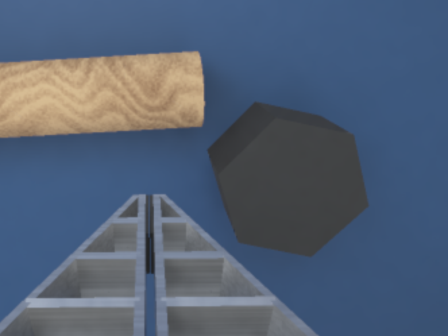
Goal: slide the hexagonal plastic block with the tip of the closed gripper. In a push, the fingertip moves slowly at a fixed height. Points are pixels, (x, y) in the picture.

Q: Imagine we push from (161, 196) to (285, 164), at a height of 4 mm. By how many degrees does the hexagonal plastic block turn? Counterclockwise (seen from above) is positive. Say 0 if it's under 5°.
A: 0
